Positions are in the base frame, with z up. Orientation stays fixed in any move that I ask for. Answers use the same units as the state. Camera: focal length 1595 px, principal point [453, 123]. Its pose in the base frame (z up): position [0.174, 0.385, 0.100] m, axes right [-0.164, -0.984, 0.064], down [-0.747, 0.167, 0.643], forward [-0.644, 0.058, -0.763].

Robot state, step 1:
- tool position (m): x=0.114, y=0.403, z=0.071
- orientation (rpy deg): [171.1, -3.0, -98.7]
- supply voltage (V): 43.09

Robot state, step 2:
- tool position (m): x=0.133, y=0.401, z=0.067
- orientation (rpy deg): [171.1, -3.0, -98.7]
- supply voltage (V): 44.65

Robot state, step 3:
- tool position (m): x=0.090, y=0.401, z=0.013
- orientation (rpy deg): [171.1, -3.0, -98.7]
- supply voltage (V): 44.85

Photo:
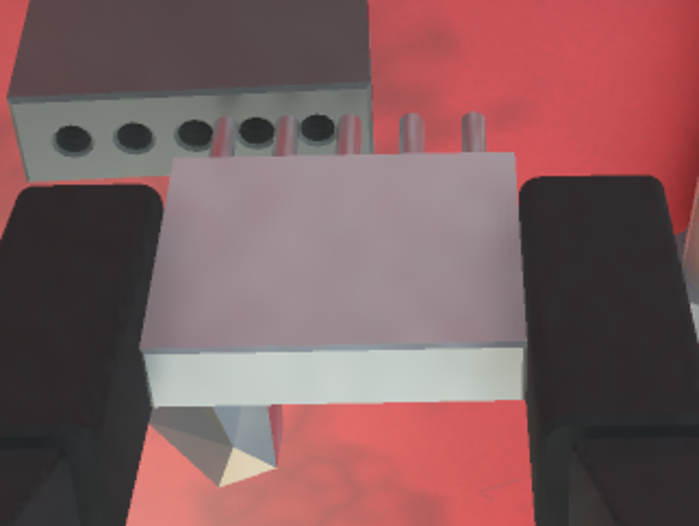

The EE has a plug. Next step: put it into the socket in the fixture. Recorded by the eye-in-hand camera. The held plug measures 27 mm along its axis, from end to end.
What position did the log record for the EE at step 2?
x=0.133, y=0.401, z=0.067
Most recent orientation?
[171.1, -3.0, -98.7]
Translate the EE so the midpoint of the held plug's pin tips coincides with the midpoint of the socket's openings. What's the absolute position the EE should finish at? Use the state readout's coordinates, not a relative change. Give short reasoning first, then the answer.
Now at x=0.090, y=0.401, z=0.013
Move by x=0.000, y=0.013, z=-0.002
x: 0.090 + 0.000 = 0.090
y: 0.401 + 0.013 = 0.414
z: 0.013 - 0.002 = 0.011
Answer: x=0.090, y=0.414, z=0.011
